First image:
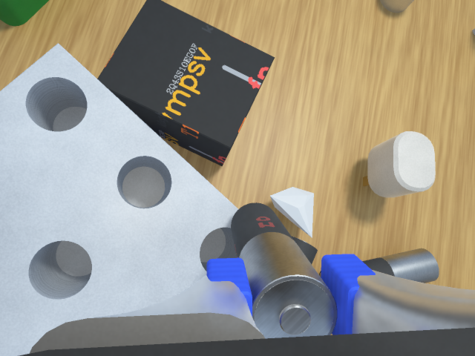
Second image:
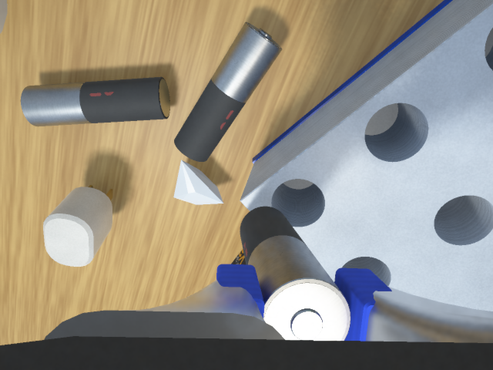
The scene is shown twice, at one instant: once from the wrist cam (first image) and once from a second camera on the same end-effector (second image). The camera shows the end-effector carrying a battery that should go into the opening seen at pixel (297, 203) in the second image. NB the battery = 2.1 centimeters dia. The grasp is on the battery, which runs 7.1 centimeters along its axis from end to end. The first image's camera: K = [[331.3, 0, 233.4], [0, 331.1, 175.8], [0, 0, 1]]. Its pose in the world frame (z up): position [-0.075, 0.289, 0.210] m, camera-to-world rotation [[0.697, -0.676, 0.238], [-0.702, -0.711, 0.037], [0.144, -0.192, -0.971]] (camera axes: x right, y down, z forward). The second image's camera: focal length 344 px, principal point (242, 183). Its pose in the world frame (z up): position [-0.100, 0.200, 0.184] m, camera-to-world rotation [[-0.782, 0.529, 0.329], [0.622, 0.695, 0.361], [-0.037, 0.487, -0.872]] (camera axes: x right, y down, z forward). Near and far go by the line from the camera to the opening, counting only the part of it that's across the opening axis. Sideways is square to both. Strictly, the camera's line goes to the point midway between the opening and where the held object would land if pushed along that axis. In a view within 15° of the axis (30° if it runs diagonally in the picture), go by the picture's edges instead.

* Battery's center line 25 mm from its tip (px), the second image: (273, 251)
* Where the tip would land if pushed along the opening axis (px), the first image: (250, 224)
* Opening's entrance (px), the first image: (224, 252)

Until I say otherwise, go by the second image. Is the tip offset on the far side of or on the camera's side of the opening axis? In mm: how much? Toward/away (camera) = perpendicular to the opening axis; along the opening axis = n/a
11.5 mm to the far side

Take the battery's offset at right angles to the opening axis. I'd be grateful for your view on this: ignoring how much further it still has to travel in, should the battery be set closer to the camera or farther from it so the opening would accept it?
closer
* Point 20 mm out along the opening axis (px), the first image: (237, 260)
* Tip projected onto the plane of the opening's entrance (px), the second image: (265, 223)
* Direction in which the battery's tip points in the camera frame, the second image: [-0.07, -0.16, 0.98]

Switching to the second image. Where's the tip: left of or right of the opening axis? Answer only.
Left

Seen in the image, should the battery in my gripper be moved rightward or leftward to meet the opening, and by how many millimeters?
Rightward, 12.8 mm

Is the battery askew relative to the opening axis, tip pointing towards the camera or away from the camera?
Away

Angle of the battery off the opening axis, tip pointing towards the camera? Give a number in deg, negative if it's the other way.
-14
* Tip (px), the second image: (264, 230)

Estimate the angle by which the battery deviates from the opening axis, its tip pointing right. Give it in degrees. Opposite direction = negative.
-12

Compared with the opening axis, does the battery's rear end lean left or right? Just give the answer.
Right
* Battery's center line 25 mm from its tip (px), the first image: (263, 246)
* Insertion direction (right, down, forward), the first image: [-0.27, 0.08, 0.96]
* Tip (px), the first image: (254, 225)
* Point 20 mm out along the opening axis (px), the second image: (297, 226)

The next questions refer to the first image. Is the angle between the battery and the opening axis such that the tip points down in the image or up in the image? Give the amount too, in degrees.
17° up
